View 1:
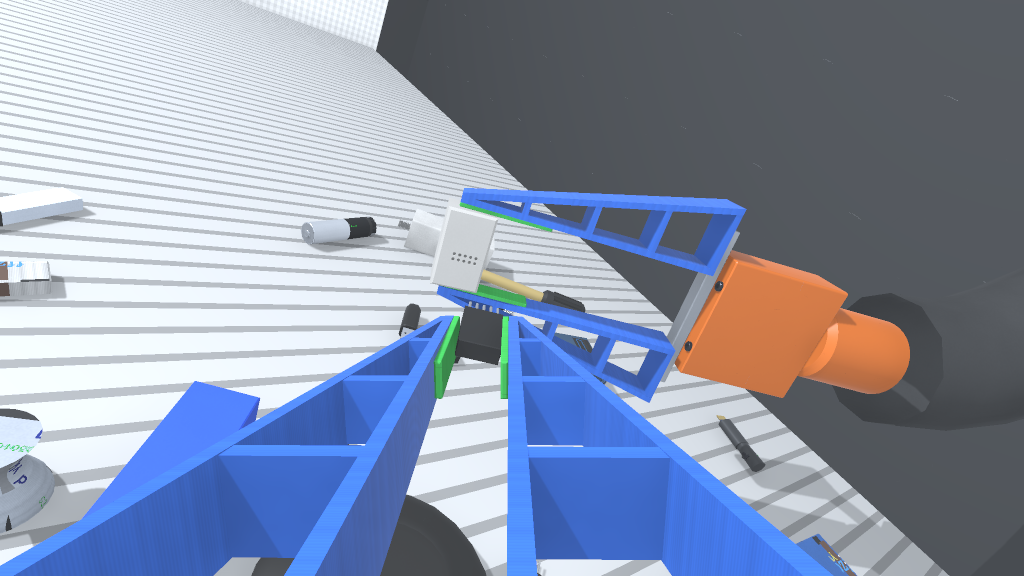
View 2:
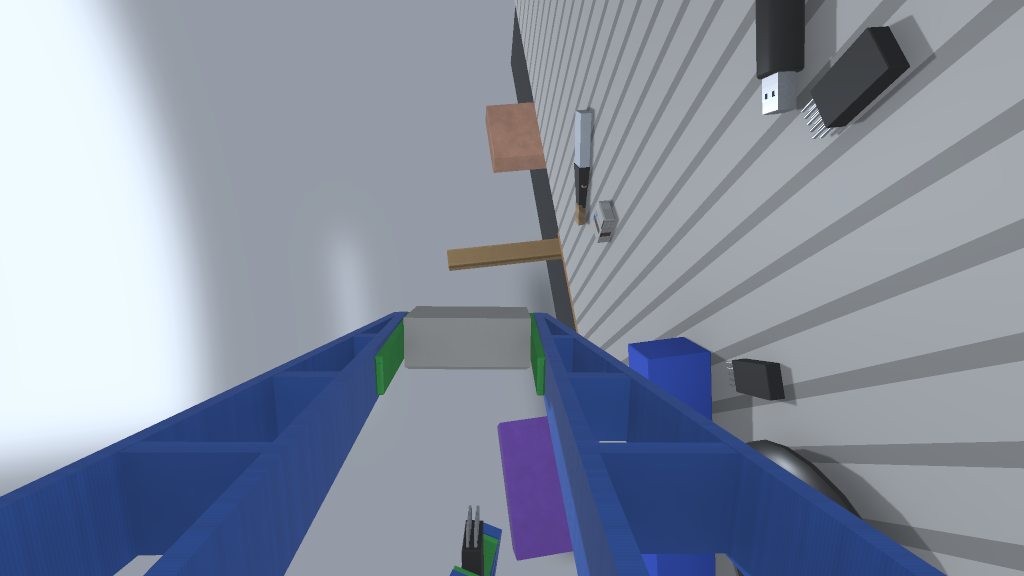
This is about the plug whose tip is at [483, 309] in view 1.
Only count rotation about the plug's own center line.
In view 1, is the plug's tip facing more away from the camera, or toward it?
away
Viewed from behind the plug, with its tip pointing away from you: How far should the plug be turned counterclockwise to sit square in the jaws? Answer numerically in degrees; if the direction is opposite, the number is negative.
+15
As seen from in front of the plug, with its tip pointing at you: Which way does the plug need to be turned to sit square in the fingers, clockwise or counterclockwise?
clockwise
